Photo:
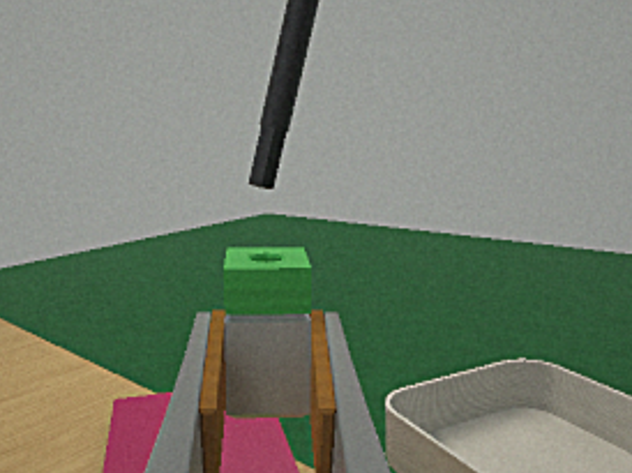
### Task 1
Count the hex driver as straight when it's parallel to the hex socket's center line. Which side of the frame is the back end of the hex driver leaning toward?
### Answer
Right
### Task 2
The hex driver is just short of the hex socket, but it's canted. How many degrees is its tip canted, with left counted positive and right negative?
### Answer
+13°
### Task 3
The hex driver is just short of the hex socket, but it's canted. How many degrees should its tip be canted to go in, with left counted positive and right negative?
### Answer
-13°
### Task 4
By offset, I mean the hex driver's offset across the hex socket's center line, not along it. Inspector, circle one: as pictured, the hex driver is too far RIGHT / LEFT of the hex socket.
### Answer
Left
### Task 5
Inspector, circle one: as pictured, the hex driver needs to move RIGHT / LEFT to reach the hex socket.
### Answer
Right
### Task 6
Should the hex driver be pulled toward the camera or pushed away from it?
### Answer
pulled
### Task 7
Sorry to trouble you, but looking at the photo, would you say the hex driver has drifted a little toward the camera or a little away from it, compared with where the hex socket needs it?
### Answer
away
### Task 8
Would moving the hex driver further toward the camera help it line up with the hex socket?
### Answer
Yes
